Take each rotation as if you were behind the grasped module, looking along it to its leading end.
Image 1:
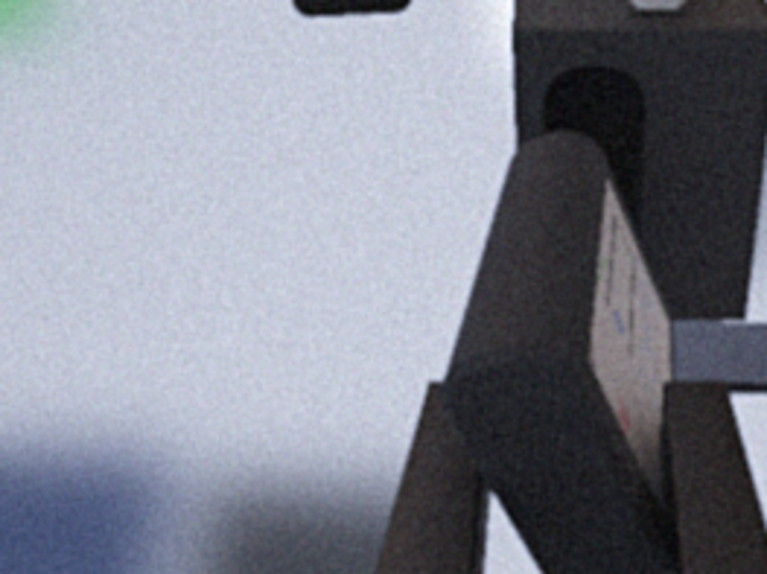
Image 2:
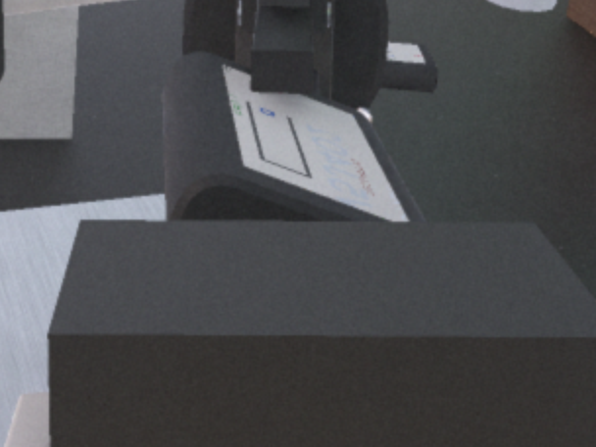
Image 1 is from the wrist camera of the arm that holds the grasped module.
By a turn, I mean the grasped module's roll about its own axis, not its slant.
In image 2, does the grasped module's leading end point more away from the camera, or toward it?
Toward
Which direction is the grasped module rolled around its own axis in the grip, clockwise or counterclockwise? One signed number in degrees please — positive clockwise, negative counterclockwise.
-22
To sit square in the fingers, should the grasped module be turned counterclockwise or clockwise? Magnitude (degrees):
Clockwise, 22°
